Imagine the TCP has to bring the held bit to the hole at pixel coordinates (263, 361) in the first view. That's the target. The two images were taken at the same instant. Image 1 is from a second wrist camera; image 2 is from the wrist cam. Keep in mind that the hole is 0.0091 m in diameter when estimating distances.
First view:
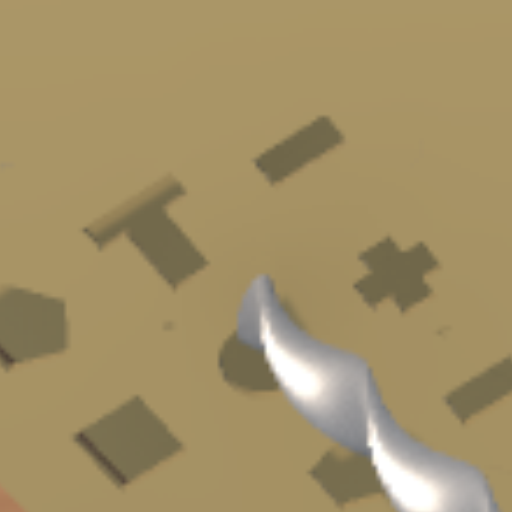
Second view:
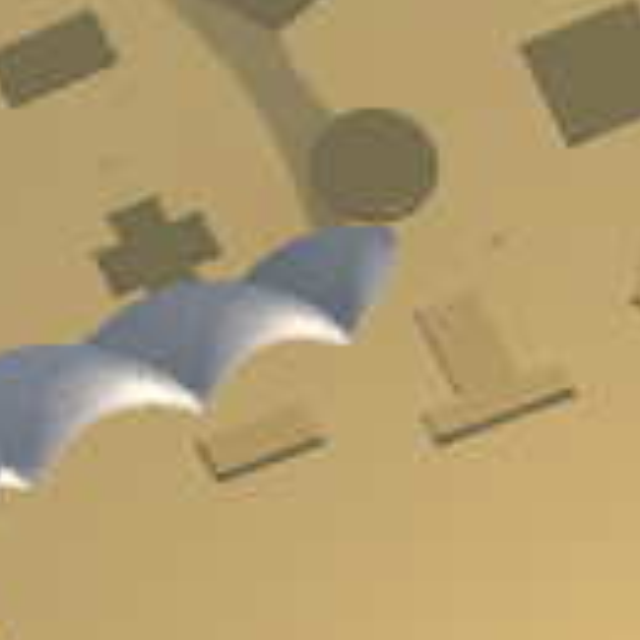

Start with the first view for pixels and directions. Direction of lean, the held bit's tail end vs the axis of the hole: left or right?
right

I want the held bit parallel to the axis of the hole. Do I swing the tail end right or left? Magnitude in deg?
30° left

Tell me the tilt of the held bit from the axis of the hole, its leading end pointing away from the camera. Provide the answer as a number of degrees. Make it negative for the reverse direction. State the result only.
-6

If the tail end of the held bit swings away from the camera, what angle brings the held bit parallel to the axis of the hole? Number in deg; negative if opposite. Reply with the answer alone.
-6

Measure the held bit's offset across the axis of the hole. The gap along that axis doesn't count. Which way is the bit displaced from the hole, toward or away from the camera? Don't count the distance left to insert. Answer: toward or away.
toward

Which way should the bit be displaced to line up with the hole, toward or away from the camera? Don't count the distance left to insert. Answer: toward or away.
away

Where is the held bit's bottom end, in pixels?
[254, 309]

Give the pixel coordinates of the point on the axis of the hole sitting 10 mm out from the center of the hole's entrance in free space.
[261, 406]

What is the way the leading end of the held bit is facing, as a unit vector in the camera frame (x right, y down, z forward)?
[-0.64, -0.49, 0.59]

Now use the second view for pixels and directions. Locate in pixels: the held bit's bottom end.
[365, 274]

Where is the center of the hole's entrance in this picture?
[373, 166]

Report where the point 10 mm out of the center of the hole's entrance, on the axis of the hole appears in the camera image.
[377, 224]

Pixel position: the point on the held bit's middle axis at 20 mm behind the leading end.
[230, 330]

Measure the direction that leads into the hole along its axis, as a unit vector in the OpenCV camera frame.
[0.20, -0.33, 0.92]

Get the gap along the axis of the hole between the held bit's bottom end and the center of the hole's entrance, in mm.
2.5

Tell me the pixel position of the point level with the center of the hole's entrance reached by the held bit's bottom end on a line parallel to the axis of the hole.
[364, 259]

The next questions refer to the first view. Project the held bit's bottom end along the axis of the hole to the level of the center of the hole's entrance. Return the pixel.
[255, 298]

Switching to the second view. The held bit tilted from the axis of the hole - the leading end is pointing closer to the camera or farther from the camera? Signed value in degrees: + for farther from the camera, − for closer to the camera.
14

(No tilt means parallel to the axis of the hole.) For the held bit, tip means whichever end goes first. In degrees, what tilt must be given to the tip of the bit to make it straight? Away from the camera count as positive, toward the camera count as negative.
-14°
